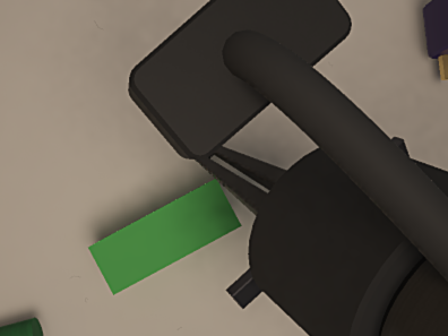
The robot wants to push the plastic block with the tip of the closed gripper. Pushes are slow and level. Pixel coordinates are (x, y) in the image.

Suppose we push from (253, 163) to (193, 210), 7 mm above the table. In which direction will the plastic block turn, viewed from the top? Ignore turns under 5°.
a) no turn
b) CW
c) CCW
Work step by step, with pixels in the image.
In the image, it goes mostly left.
The center of mass is at (163, 235).
The push's line passes through the center of mass.
Pushing left, through the center of mass, slides it with almost no turn.
Answer: a
